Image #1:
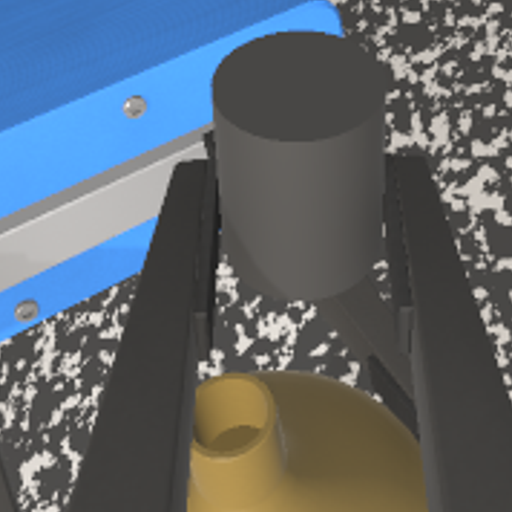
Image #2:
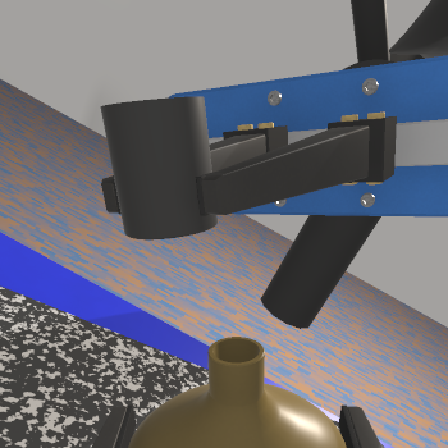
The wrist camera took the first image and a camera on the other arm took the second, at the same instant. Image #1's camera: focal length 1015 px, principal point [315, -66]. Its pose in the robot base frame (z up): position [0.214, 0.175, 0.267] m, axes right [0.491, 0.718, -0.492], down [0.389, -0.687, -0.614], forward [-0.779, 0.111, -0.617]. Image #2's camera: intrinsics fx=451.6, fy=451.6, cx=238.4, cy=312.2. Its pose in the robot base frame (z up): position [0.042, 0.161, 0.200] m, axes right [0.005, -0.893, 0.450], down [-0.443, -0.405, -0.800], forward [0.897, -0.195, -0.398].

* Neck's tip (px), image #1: [227, 414]
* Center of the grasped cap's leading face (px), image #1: [302, 237]
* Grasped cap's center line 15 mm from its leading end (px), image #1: [300, 141]
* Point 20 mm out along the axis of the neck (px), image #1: [202, 309]
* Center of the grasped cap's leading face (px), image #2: [171, 228]
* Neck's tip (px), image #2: [236, 350]
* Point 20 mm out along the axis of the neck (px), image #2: [235, 265]
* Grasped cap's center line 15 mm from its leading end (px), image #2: [160, 150]
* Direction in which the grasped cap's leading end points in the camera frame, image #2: [0.09, 0.92, 0.39]
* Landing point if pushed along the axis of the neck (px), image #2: [180, 342]
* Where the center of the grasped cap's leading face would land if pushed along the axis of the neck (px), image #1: [326, 383]
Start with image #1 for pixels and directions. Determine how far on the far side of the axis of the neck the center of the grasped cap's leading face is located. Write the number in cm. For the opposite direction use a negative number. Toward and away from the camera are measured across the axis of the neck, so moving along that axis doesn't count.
+0.1
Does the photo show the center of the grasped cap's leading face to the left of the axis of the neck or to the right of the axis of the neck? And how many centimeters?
1.3 cm right
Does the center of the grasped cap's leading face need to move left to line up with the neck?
Yes
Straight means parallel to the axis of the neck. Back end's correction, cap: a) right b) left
b
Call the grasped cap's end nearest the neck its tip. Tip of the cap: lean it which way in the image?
Right
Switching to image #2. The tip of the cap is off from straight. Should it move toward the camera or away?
away
